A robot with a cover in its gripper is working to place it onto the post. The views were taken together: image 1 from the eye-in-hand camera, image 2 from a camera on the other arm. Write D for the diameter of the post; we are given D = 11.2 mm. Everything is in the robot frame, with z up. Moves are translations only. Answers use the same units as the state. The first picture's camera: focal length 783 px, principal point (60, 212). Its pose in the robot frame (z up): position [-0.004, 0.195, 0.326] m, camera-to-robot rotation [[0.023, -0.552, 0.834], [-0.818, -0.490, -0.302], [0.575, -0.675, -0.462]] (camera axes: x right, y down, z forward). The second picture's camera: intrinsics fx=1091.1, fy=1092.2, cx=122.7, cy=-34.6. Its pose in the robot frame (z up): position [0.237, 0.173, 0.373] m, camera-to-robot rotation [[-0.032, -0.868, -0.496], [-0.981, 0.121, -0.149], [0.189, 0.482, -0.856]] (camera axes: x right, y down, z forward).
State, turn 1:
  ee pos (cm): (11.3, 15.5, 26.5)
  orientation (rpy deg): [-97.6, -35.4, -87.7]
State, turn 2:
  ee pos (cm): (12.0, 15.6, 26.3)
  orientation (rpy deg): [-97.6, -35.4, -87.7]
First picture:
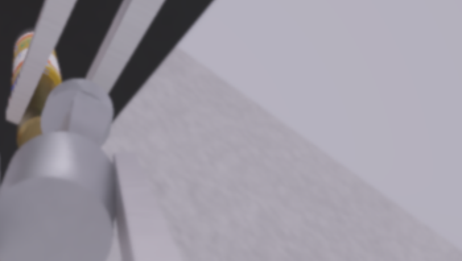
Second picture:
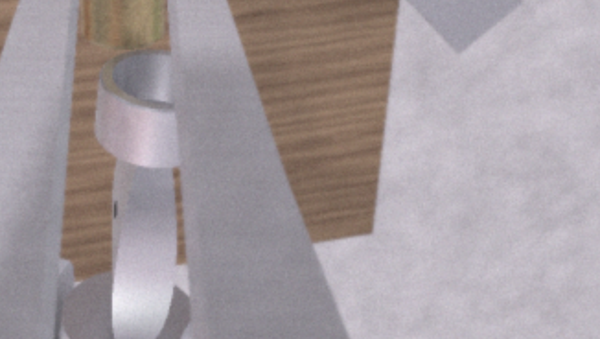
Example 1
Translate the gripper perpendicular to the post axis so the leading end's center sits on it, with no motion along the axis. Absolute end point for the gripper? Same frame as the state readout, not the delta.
(11.8, 15.9, 25.2)
